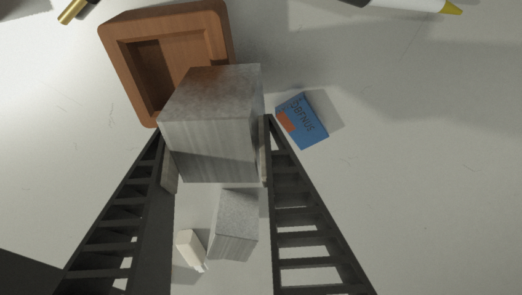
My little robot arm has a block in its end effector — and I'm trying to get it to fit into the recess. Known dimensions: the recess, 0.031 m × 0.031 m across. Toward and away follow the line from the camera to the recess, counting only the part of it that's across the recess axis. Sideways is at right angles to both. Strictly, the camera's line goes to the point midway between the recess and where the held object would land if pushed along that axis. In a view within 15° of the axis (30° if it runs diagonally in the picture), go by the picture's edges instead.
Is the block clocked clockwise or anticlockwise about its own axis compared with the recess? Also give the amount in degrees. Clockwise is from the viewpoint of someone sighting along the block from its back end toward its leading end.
1° clockwise
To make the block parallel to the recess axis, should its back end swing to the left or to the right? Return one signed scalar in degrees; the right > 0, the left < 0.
+4
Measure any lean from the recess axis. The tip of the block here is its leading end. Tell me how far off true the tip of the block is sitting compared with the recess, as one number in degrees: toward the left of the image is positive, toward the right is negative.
-4°
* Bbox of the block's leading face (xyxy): [192, 63, 265, 122]
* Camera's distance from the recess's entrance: 11.8 cm
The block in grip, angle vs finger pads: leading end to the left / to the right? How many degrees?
5° right
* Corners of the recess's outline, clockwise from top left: [123, 44], [202, 34], [220, 106], [153, 113]
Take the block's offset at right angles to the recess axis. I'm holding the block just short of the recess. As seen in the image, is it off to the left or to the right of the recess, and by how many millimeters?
To the right, 23 mm
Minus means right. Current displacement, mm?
-23 mm
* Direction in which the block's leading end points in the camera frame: [0.08, -0.66, 0.75]
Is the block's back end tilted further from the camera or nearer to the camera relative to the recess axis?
Further
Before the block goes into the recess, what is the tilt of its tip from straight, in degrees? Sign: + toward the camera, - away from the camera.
+5°
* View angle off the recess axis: 29°
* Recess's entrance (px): [175, 78]
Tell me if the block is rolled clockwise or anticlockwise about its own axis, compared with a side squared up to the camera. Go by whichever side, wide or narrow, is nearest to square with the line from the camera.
Anticlockwise
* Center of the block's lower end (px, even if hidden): [231, 95]
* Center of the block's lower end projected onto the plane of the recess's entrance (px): [231, 91]
